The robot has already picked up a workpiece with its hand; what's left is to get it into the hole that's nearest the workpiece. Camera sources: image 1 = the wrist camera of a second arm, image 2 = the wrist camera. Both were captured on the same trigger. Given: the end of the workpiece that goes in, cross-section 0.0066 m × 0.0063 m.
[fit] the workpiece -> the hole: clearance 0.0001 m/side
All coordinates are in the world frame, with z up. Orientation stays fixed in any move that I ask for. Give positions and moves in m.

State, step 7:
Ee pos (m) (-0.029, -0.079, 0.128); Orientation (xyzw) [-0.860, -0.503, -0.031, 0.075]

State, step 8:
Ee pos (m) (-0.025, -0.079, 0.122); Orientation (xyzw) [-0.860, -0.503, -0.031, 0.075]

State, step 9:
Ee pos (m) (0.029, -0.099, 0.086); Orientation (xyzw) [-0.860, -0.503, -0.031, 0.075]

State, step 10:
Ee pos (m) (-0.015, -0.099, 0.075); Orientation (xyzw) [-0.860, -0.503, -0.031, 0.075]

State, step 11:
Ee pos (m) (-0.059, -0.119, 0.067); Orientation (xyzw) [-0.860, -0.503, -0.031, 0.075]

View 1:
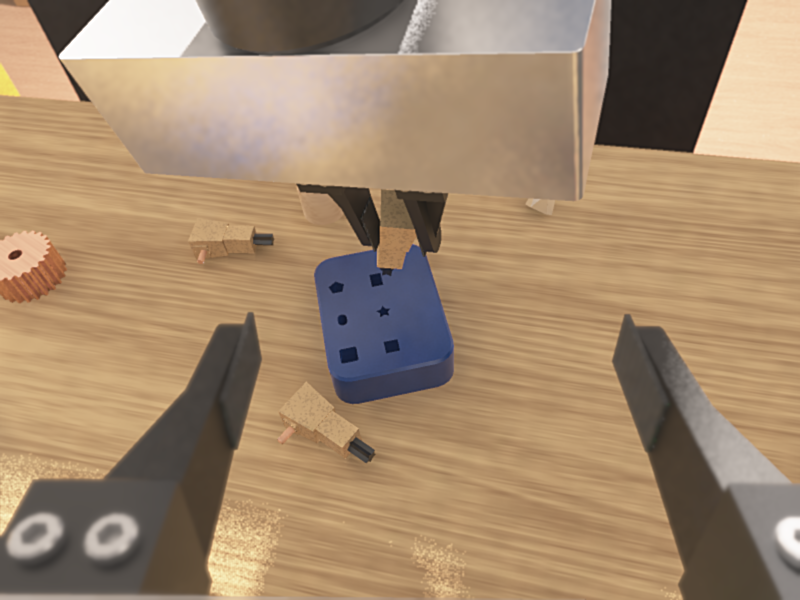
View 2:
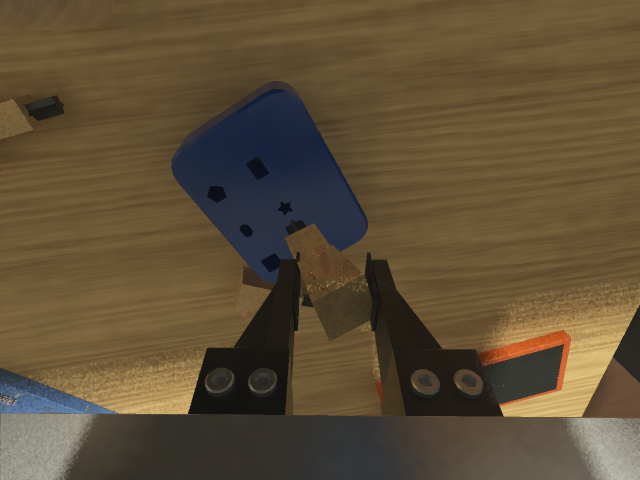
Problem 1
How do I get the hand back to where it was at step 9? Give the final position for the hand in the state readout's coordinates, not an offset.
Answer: (0.029, -0.099, 0.086)

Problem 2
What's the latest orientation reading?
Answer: [-0.860, -0.503, -0.031, 0.075]

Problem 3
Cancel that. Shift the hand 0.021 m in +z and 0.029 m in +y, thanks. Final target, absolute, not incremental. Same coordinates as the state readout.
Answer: (-0.059, -0.090, 0.088)
